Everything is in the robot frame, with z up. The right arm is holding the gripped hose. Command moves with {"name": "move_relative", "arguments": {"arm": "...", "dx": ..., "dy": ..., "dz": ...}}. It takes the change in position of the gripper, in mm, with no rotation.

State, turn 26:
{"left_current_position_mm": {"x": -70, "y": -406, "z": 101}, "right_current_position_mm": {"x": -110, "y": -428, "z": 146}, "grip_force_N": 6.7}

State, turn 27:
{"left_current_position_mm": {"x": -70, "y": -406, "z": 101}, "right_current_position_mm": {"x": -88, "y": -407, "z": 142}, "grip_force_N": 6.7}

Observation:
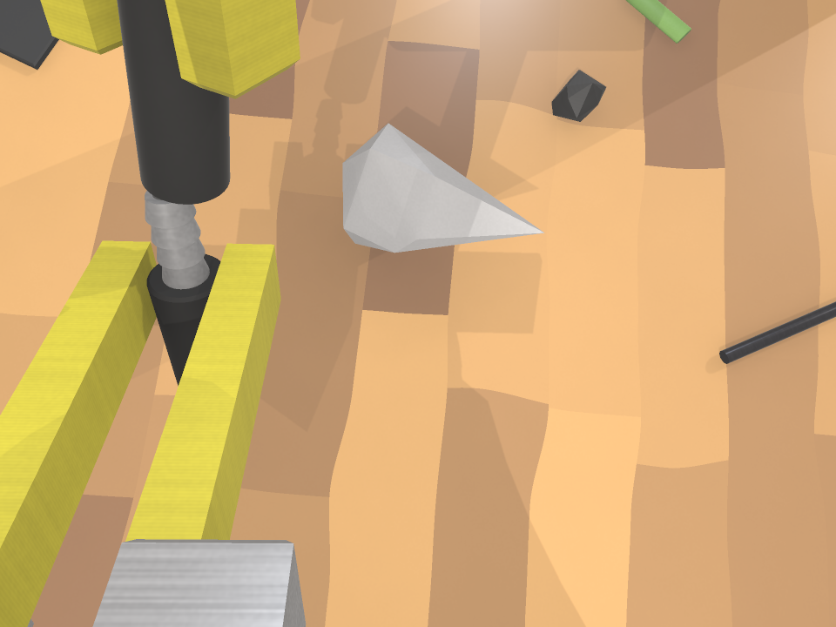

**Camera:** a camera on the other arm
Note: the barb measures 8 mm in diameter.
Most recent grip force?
6.7 N
